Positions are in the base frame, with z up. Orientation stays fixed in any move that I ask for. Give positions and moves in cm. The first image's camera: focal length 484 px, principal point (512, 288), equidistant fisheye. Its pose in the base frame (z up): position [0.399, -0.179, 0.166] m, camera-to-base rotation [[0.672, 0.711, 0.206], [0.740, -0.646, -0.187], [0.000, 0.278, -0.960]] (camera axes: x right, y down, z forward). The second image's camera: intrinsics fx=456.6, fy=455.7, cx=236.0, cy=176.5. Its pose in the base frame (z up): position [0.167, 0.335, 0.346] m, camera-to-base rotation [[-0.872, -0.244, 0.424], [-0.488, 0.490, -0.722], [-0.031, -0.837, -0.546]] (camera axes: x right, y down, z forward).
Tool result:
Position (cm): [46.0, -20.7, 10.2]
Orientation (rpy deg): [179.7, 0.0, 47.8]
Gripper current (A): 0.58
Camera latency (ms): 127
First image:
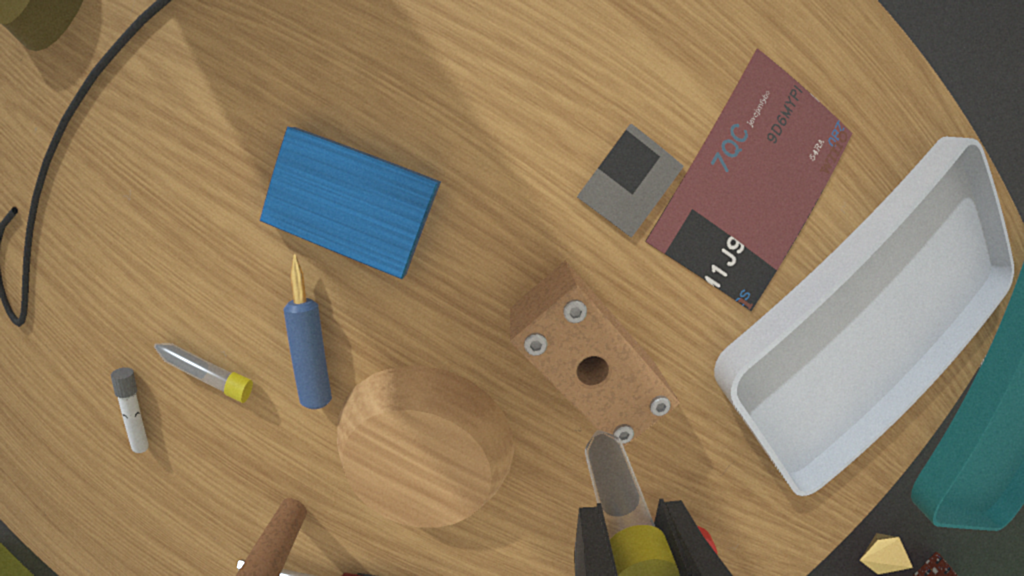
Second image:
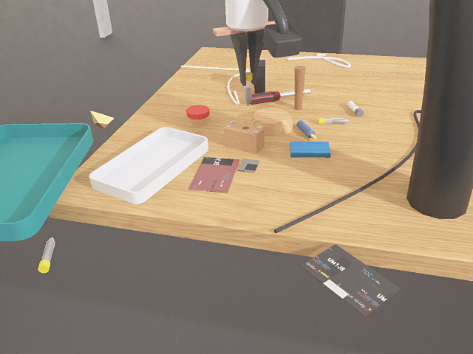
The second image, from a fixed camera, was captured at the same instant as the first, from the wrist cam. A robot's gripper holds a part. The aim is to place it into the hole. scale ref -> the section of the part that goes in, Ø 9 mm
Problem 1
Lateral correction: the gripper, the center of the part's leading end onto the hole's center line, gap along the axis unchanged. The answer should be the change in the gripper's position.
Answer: [0.2, 0.3, 0.0]
